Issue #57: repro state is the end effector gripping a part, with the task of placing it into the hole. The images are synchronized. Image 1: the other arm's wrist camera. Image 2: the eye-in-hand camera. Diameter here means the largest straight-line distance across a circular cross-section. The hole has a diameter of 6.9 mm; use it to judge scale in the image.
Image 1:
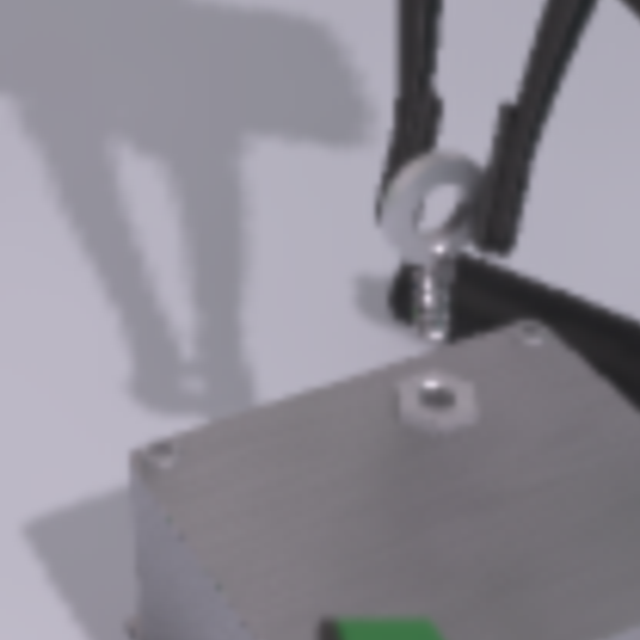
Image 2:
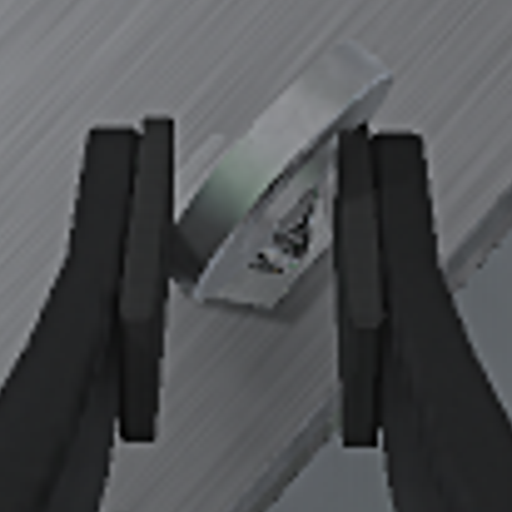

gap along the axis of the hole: 11.8 mm
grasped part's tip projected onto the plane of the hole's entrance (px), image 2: [273, 258]
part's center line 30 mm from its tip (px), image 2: [278, 156]
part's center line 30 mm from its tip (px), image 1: [437, 184]
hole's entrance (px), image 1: [436, 396]
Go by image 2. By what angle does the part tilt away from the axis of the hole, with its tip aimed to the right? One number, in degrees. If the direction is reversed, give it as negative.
-1
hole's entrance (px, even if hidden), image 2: [241, 219]
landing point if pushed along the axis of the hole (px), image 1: [427, 382]
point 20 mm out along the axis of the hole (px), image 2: [235, 178]
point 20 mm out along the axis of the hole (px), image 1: [444, 304]
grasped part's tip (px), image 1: [431, 329]
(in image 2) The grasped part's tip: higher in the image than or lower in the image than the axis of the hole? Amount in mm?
lower, 3.3 mm
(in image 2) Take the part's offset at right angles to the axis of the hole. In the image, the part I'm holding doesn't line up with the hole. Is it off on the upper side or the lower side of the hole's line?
lower
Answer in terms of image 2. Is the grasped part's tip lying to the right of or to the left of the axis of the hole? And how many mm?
right, 2.7 mm
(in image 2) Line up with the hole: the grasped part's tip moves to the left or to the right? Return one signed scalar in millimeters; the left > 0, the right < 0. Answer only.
2.7
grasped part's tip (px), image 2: [272, 238]
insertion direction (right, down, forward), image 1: [0.05, 0.69, 0.72]
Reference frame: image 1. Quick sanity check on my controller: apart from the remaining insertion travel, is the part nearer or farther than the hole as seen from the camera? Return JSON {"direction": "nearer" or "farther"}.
{"direction": "farther"}
